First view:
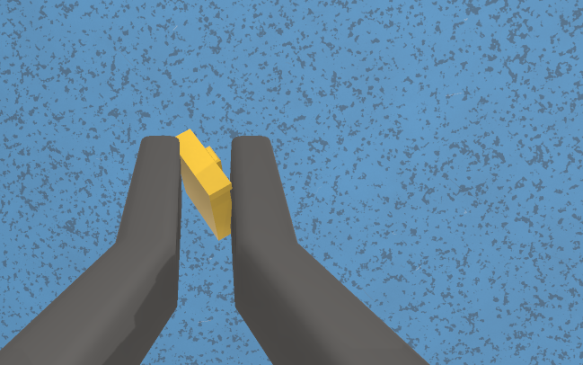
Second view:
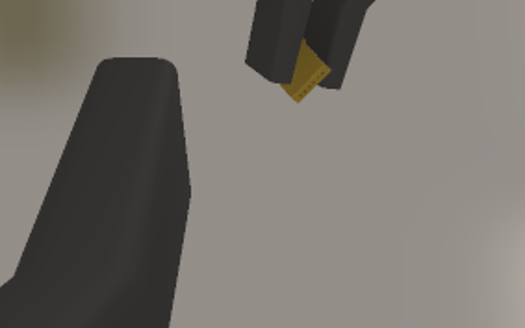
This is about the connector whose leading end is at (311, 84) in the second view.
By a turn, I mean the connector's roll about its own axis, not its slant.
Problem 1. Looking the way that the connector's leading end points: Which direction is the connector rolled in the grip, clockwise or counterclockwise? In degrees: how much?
30 degrees counterclockwise
